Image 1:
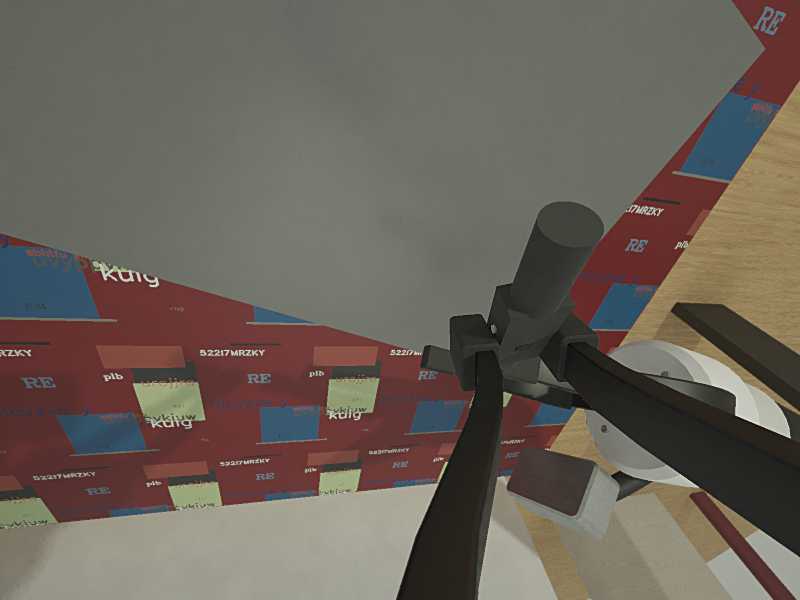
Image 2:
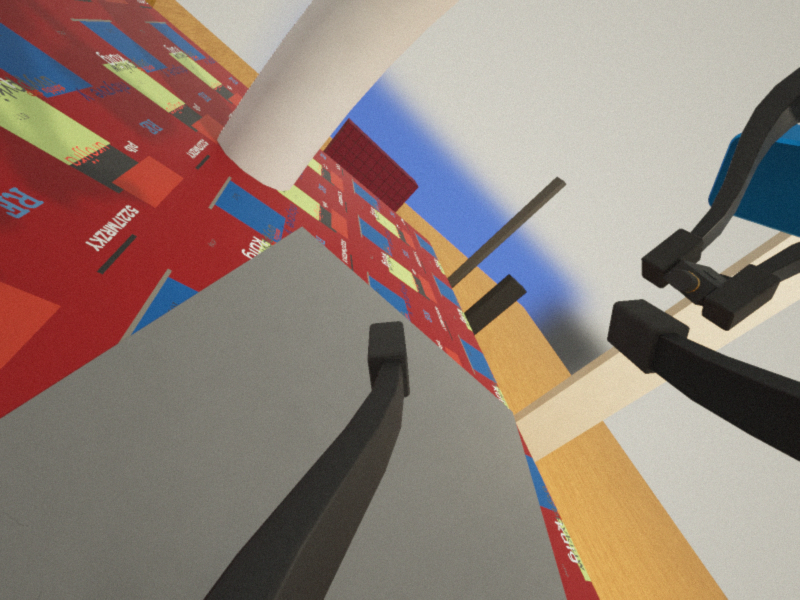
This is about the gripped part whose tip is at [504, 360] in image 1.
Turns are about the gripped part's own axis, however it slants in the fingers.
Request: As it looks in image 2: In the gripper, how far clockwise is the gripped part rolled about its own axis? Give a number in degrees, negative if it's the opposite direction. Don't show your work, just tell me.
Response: 8
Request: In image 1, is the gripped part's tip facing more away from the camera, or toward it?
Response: away
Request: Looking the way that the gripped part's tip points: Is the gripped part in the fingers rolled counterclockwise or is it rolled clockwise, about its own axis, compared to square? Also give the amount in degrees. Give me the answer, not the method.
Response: counterclockwise, 8°
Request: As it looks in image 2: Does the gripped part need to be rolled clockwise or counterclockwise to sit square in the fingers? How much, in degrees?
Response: counterclockwise, 8°
